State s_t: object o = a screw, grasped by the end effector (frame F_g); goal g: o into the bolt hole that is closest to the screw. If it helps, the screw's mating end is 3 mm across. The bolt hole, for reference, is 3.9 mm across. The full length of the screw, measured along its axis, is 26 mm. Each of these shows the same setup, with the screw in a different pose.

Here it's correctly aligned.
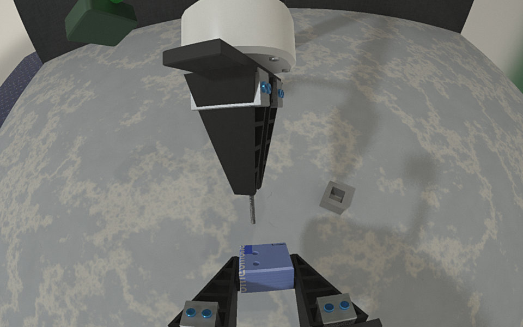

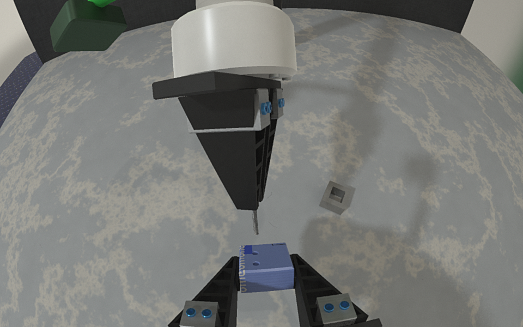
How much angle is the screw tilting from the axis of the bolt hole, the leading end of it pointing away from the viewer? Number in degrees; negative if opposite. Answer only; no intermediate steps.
5

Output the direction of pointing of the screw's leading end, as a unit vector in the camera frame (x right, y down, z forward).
[0.07, 0.95, 0.29]

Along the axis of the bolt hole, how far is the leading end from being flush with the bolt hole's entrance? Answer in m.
0.0146 m

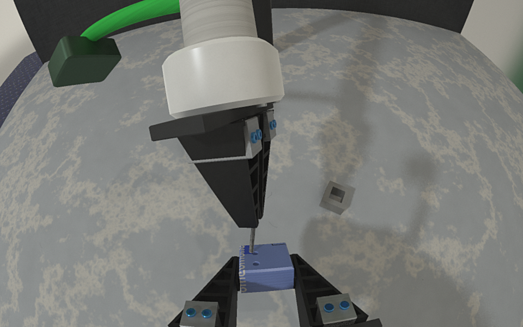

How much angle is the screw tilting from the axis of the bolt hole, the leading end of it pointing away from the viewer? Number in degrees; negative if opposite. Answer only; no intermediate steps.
-4

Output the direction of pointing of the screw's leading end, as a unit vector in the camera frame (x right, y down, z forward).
[-0.09, 0.99, 0.14]

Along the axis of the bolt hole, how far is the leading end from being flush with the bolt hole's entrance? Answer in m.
0.0004 m

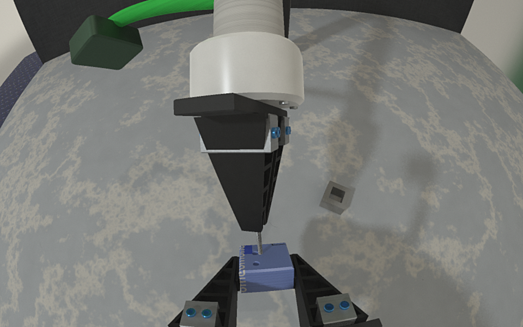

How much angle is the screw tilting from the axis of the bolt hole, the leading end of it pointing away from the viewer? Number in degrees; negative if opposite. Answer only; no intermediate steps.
6

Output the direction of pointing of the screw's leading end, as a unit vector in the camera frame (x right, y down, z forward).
[0.07, 0.95, 0.31]

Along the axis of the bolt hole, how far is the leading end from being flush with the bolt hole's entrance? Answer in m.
0.0003 m

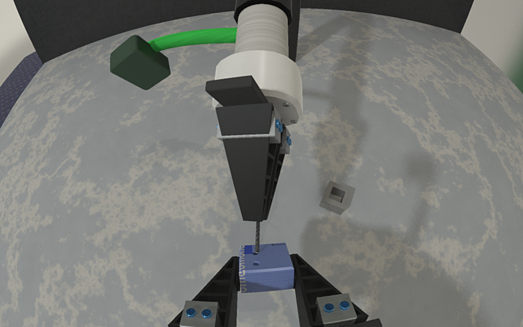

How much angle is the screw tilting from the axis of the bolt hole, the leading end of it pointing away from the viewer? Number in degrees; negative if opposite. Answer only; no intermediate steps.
-20

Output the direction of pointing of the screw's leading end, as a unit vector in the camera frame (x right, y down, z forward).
[-0.03, 0.99, -0.13]

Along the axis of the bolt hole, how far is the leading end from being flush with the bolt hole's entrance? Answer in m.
0.0006 m

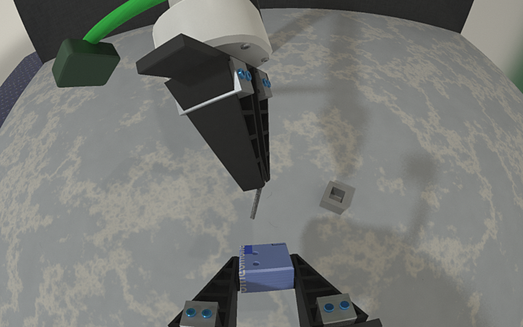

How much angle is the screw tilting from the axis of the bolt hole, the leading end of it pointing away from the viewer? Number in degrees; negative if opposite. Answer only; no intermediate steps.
5

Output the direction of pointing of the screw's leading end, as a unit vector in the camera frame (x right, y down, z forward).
[-0.23, 0.93, 0.28]

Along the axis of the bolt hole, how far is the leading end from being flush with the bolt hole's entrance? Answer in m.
0.0265 m
